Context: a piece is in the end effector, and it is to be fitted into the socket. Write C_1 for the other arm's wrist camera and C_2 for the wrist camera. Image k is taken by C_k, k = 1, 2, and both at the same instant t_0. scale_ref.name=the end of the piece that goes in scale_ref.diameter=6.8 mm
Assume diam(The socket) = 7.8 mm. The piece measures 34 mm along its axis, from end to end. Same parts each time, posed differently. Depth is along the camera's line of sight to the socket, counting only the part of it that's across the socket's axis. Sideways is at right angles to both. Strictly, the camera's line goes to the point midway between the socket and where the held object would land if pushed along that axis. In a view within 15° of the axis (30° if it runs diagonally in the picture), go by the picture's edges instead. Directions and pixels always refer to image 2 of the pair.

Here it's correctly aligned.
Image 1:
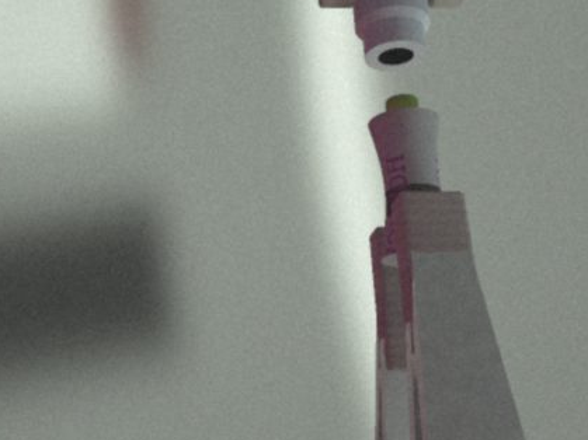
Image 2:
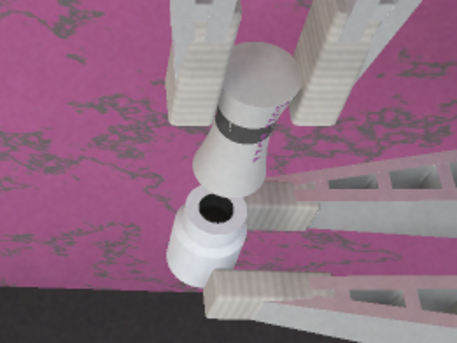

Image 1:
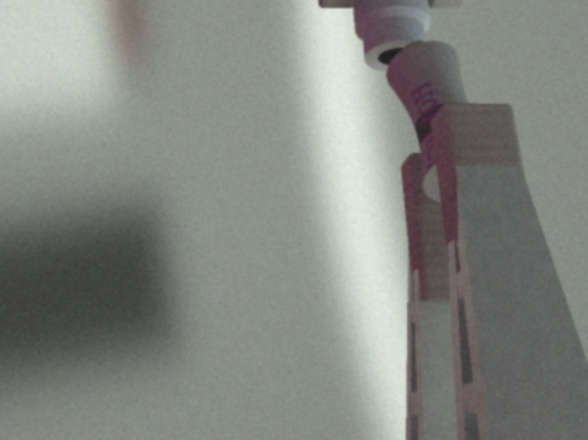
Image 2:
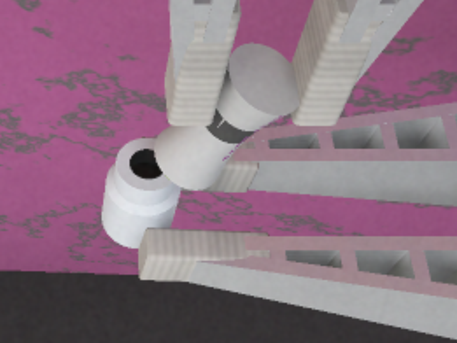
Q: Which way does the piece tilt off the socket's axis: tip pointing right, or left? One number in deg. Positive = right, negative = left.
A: -20

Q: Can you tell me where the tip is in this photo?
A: (175, 169)

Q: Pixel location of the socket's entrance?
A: (147, 164)

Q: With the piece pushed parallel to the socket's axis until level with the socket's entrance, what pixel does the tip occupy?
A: (174, 175)

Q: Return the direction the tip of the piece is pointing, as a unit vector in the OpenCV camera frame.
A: [-0.34, 0.40, 0.85]

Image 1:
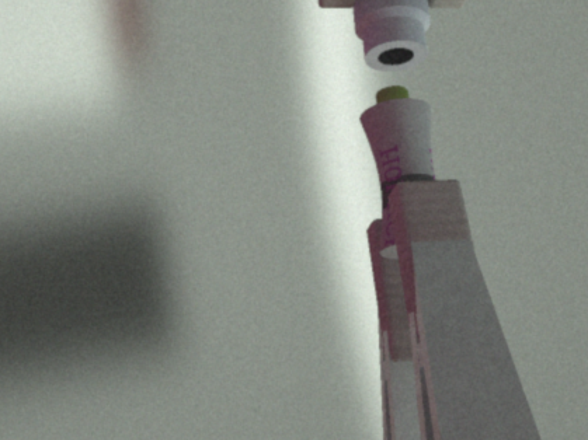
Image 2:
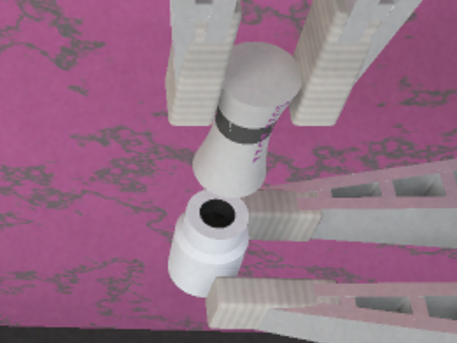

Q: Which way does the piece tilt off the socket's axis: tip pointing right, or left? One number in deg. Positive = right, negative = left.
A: -1

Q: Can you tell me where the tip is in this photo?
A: (224, 181)

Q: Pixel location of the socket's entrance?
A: (217, 213)

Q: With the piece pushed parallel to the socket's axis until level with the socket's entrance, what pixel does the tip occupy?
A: (218, 206)

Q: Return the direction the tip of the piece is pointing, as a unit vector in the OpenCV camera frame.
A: [0.00, 0.49, 0.87]
